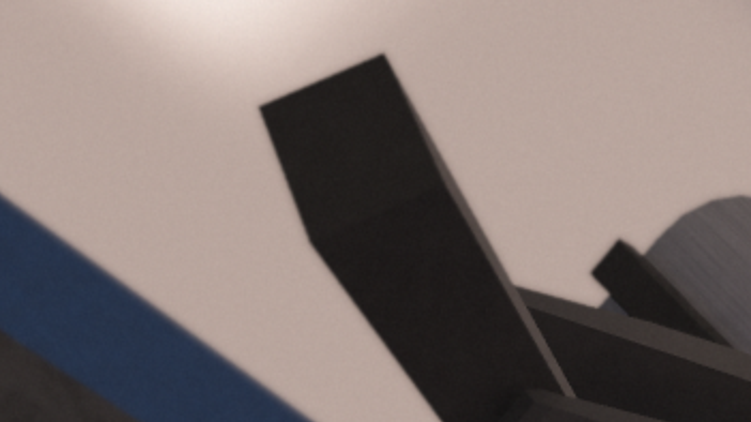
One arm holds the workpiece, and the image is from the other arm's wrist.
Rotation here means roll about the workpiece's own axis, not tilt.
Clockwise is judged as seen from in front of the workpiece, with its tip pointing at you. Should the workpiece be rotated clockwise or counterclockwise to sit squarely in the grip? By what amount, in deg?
12.7 deg counterclockwise

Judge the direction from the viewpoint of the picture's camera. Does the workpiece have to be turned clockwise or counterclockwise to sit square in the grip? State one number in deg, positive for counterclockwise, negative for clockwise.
12.7
